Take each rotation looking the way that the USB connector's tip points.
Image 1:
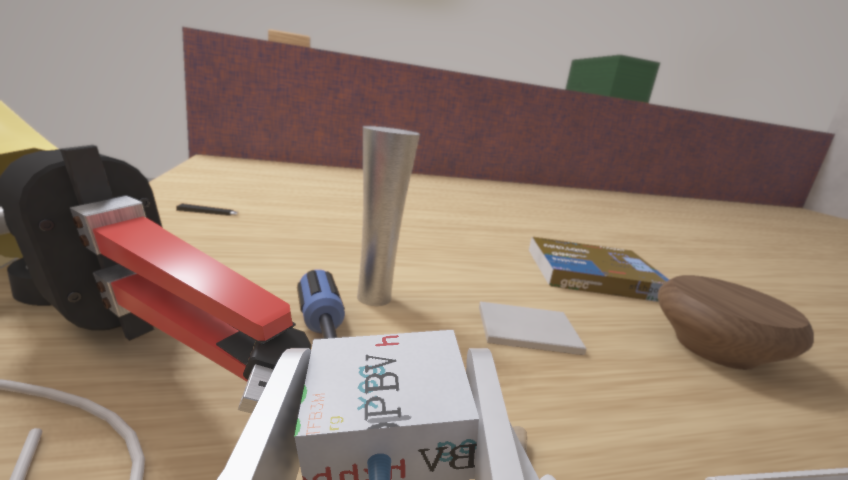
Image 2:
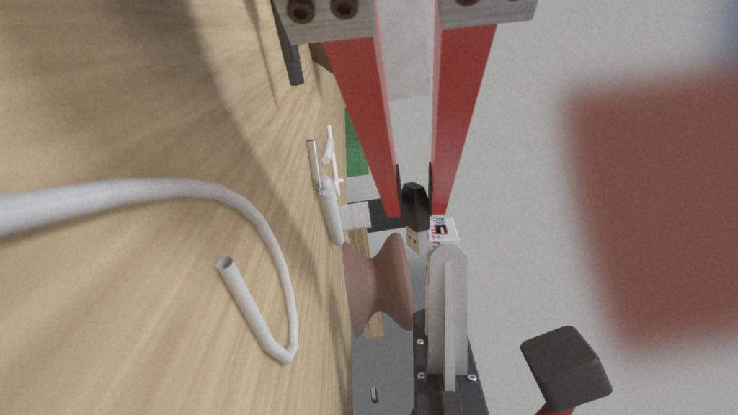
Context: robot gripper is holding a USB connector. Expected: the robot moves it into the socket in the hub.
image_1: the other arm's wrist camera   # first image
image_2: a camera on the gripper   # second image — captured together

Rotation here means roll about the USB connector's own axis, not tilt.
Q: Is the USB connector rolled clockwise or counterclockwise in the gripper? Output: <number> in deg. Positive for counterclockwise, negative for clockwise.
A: 28
